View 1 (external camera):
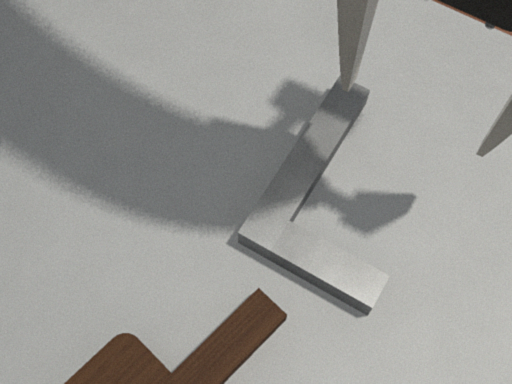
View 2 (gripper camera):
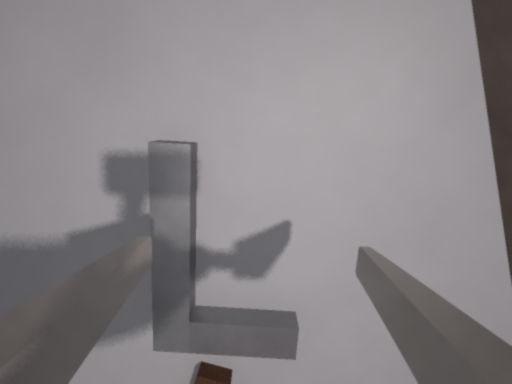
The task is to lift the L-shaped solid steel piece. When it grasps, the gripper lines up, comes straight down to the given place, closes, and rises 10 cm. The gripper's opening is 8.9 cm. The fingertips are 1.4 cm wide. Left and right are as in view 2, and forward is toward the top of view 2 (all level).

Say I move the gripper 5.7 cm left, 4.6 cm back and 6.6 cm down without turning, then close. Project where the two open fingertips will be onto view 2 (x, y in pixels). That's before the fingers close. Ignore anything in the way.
(109, 270) and (238, 276)

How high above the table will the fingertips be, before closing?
1.2 cm

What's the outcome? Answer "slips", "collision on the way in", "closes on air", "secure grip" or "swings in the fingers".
secure grip

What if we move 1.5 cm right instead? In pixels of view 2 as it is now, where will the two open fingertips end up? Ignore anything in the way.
(187, 249) and (393, 259)

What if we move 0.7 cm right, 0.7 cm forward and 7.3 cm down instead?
(200, 193) and (333, 200)

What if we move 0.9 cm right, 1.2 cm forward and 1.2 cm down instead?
(178, 215) and (369, 224)
